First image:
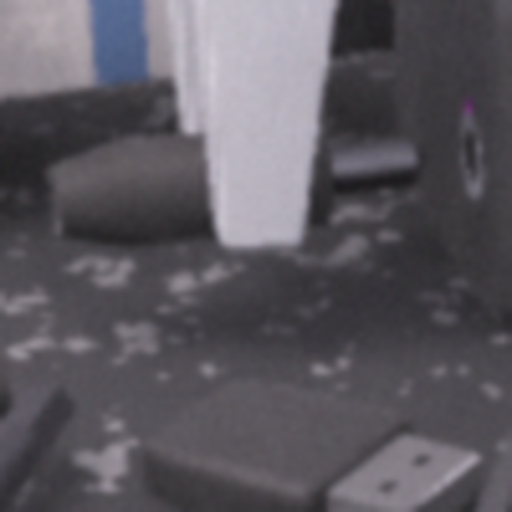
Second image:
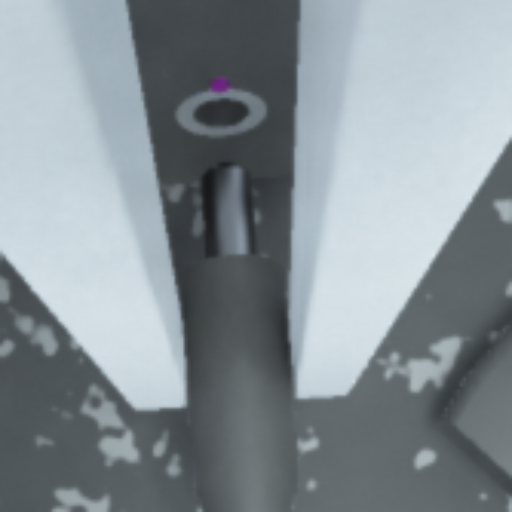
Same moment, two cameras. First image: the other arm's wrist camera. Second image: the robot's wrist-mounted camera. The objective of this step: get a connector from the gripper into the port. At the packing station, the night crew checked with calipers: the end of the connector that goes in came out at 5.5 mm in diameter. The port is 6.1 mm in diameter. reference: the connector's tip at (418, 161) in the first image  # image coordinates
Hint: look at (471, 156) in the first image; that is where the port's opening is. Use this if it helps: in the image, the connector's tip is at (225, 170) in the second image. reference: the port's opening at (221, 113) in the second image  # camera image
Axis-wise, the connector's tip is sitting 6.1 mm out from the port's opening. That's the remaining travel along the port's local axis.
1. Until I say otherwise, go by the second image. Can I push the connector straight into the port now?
Yes. It's lined up and straight, so guide it straight in.
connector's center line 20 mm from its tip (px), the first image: (240, 181)
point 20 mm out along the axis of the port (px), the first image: (295, 176)
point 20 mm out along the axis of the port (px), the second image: (234, 303)
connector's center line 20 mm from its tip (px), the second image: (238, 359)
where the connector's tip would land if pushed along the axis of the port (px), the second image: (221, 112)
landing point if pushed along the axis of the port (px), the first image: (471, 155)
